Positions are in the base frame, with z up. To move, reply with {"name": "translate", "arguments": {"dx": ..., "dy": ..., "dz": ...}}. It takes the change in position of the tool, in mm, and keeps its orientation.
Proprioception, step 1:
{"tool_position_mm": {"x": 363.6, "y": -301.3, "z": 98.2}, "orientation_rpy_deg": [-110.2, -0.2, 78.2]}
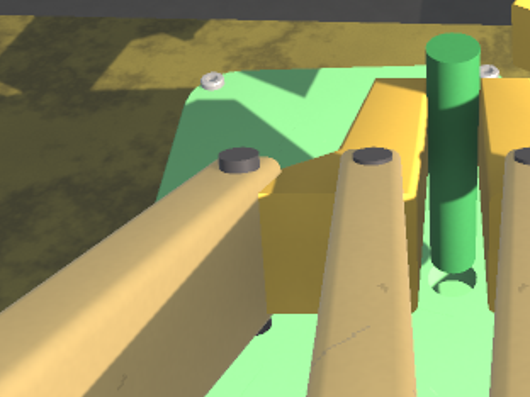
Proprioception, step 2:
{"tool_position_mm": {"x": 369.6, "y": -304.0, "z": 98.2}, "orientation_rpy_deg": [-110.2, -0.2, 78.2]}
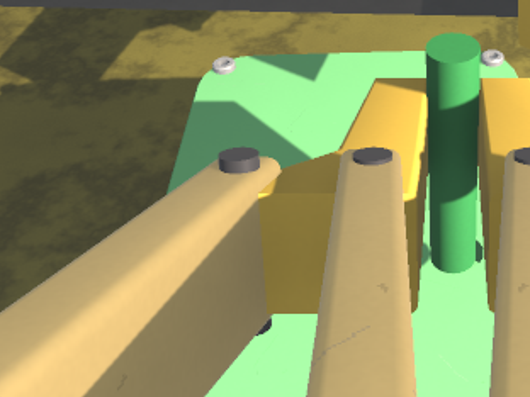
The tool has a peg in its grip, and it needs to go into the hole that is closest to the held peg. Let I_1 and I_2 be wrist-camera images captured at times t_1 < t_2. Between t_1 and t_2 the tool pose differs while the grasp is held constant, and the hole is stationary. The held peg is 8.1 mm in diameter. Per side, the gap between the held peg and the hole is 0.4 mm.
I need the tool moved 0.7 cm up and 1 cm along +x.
{"name": "translate", "arguments": {"dx": 10.0, "dy": 0.0, "dz": 7.0}}
